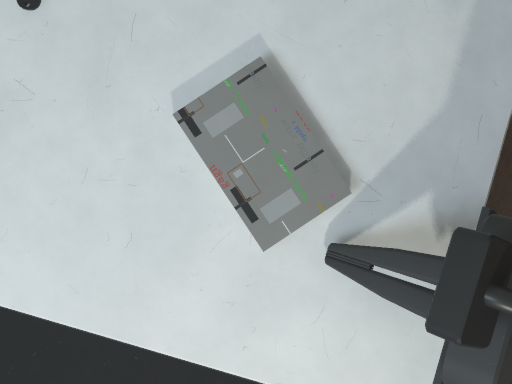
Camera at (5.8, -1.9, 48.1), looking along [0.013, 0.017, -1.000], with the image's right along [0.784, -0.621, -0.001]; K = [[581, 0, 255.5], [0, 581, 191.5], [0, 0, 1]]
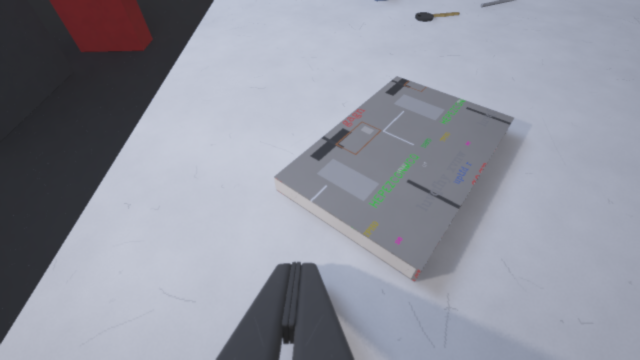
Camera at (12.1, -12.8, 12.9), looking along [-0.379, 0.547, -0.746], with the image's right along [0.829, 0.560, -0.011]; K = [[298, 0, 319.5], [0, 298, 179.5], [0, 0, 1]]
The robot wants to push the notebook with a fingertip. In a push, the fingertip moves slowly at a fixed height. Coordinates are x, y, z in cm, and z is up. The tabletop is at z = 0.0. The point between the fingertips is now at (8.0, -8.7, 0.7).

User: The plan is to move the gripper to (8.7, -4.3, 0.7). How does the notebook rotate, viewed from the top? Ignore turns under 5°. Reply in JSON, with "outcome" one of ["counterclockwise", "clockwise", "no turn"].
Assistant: {"outcome": "no turn"}

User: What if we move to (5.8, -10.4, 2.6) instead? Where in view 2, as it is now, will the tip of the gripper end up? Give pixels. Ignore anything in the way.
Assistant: (220, 253)

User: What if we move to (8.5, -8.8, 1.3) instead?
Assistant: (305, 271)

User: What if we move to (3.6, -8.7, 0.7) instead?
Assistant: (226, 222)

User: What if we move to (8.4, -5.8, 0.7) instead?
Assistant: (339, 227)

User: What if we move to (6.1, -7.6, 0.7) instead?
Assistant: (279, 230)
